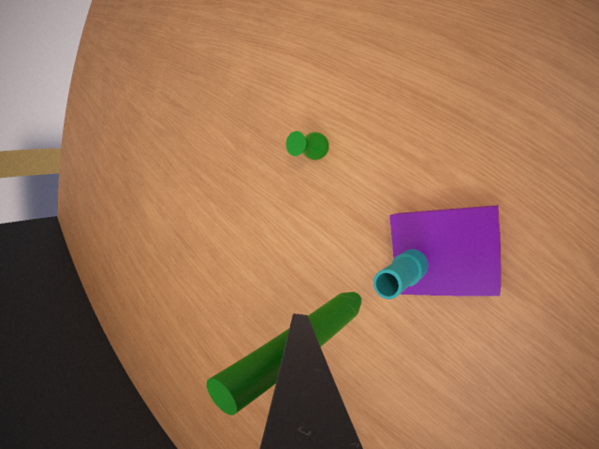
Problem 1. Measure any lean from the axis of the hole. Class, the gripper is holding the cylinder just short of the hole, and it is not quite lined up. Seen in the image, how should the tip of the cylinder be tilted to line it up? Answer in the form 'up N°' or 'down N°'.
down 3°

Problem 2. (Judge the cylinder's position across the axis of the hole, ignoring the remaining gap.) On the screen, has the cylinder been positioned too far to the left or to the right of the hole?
It has been positioned too far to the left.

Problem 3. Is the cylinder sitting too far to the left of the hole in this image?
Yes

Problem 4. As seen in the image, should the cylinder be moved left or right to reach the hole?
Right
